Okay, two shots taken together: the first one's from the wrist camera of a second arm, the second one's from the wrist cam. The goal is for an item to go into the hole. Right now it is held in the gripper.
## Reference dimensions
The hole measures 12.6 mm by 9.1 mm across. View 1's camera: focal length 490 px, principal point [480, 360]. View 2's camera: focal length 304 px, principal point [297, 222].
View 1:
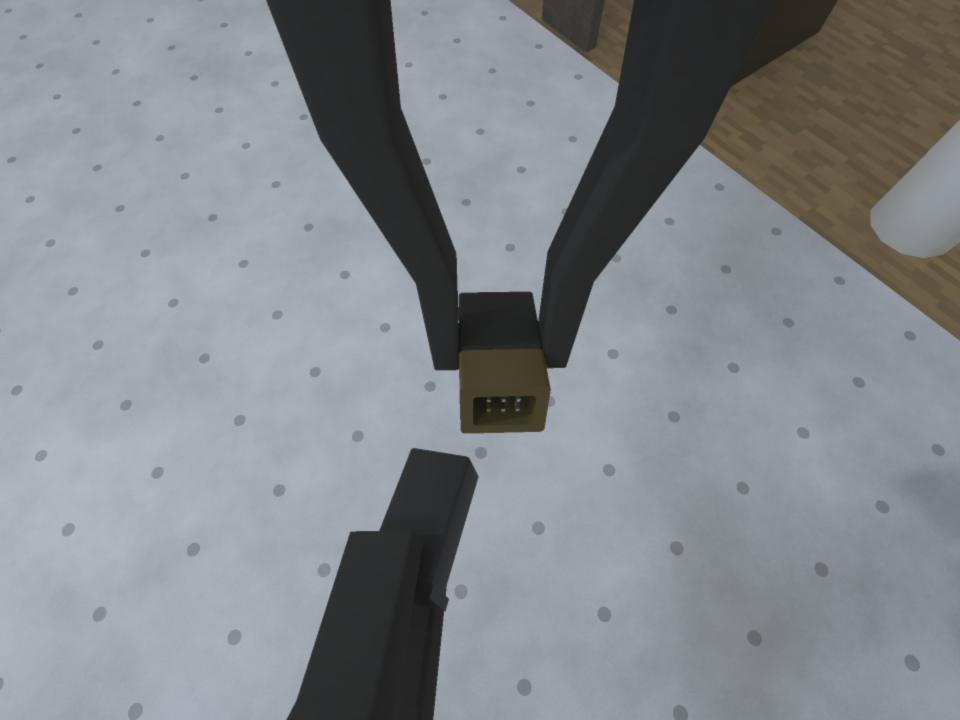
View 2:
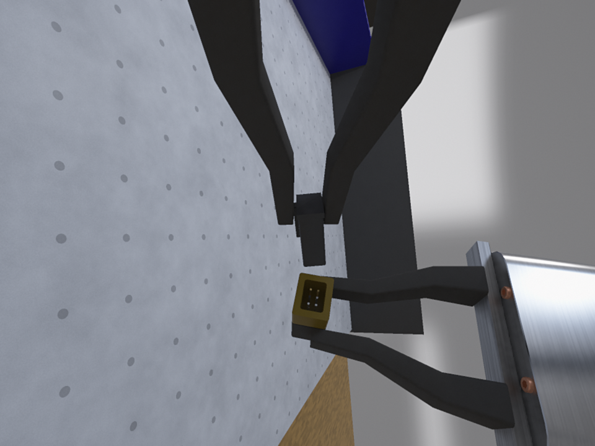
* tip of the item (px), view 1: [445, 461]
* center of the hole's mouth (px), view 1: [503, 411]
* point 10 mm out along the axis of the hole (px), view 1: [507, 452]
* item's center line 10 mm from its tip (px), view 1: [428, 512]
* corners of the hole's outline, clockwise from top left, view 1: [472, 397], [536, 395], [533, 424], [472, 425]
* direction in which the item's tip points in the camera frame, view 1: [0.27, -0.79, 0.56]
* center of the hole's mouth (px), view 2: [313, 295]
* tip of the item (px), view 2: [313, 256]
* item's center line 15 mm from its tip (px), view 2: [311, 224]
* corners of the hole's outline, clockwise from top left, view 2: [304, 279], [327, 283], [323, 313], [299, 308]
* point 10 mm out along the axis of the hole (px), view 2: [315, 284]
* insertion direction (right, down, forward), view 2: [-0.02, 0.58, 0.81]
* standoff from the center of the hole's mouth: 10.1 mm
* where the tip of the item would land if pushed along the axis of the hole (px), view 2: [312, 268]
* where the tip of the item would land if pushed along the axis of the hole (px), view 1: [446, 420]
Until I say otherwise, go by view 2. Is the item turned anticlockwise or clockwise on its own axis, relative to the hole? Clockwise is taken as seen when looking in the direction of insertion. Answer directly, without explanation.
anticlockwise
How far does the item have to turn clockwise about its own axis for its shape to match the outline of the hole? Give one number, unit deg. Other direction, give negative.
12
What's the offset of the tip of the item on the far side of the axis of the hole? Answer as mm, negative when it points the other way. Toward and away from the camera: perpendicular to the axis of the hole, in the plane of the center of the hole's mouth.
11.8
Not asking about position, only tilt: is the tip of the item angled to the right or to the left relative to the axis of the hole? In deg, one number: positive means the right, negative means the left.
10
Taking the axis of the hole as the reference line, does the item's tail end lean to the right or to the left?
left
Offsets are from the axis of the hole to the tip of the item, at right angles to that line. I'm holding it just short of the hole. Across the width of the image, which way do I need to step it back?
To the right.
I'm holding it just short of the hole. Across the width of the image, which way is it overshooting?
To the left.
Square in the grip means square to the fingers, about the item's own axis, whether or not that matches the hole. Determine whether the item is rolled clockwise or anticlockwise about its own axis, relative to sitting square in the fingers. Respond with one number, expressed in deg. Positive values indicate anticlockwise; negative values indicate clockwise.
-1
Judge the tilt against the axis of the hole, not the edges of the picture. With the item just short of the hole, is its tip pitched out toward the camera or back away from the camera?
Out toward the camera
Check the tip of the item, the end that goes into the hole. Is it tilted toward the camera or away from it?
Toward the camera
